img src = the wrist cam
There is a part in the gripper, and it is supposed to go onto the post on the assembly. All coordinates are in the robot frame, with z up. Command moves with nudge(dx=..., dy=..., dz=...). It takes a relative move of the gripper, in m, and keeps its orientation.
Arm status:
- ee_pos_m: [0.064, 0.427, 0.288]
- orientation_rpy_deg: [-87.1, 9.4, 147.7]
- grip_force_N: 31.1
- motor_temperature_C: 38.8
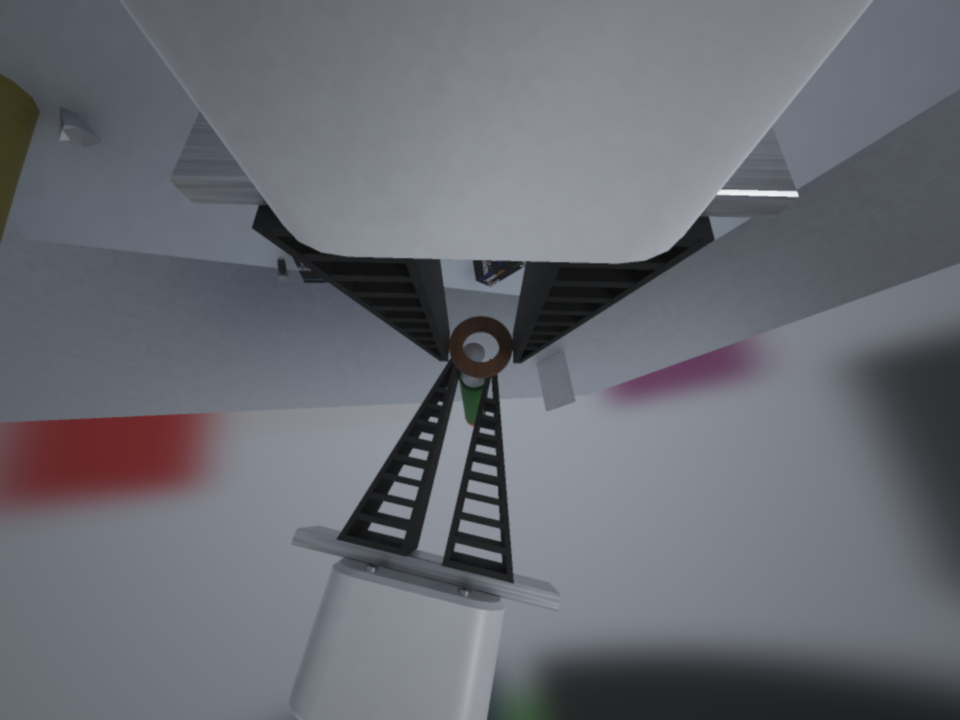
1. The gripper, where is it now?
[0.064, 0.427, 0.288]
